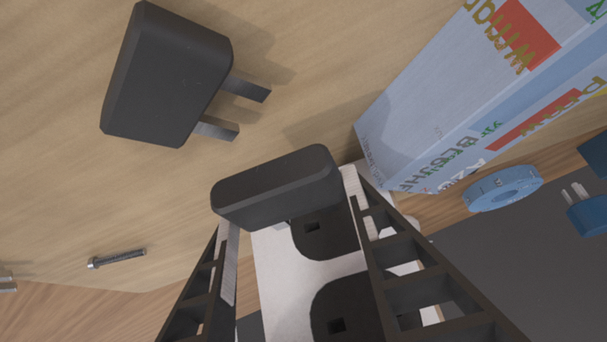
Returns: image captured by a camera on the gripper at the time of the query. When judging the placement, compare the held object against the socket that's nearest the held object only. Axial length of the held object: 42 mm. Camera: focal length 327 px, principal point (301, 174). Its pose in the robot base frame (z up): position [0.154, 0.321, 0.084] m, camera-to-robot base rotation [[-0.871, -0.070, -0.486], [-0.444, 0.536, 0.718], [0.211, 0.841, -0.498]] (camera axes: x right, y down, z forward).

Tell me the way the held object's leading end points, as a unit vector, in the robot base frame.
[-0.73, 0.69, 0.00]

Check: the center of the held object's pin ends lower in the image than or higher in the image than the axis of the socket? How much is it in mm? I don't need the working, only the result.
Lower, 1.3 mm

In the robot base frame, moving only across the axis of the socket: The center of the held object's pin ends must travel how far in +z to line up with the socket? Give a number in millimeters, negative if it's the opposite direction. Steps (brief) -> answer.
Move right ≈ 9.8 mm, along [-0.67, -0.71, 0.22]
Move down in the image ≈ -1.3 mm, along [0.15, 0.16, 0.97]
z: 9.8 × 0.22 + -1.3 × 0.97 = 0.9 mm
So: 0.9

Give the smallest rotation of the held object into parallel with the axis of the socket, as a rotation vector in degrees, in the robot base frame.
[0, 0, 0]

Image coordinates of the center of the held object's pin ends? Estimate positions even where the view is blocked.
(306, 216)

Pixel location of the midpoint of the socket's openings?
(334, 218)

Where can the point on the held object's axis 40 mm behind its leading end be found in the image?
(268, 179)

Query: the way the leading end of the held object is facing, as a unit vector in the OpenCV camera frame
[0.33, 0.42, 0.85]

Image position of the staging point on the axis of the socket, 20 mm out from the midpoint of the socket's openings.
(321, 203)

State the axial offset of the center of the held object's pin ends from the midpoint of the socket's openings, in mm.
9.7 mm

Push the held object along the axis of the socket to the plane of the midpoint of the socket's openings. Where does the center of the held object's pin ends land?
(313, 223)
